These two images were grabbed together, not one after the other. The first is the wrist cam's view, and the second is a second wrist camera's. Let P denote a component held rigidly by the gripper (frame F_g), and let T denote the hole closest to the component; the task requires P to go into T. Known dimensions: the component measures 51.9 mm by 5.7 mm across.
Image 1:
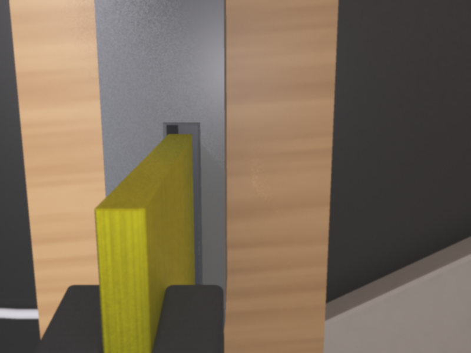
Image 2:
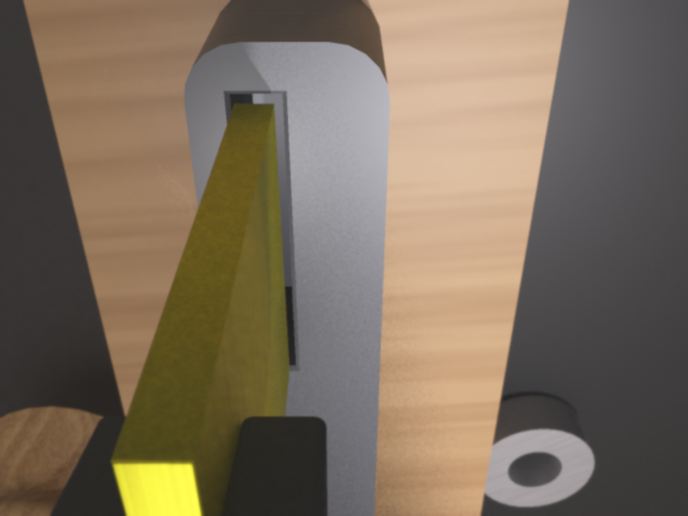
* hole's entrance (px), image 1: (184, 229)
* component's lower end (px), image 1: (182, 235)
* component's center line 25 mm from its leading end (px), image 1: (170, 276)
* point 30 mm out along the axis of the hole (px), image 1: (168, 277)
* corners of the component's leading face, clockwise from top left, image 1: (168, 134), (192, 134), (195, 328), (174, 328)
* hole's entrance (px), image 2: (266, 249)
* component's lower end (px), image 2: (265, 253)
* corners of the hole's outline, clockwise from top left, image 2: (228, 95), (282, 95), (295, 368), (254, 368)
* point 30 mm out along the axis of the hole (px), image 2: (246, 373)
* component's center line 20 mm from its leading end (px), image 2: (251, 332)
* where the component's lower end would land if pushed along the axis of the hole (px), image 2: (266, 245)
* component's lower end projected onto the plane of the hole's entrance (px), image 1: (183, 232)
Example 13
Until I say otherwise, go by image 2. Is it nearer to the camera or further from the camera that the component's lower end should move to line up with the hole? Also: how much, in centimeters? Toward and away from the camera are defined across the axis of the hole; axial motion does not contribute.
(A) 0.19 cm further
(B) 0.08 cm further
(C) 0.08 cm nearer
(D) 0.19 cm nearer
B
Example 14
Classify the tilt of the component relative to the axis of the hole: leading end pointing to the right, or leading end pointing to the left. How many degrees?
0 degrees
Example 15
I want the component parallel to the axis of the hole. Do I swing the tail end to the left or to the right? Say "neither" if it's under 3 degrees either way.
neither
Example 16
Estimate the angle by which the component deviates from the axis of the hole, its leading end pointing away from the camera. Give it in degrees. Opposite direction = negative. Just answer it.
0
